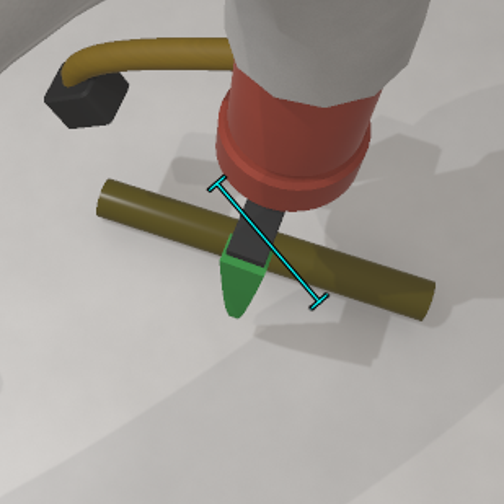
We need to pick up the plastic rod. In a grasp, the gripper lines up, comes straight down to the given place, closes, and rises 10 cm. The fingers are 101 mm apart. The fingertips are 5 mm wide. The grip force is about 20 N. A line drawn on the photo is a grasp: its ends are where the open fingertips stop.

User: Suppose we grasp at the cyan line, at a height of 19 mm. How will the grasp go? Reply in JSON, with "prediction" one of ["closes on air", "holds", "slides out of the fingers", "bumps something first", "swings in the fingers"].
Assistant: {"prediction": "slides out of the fingers"}
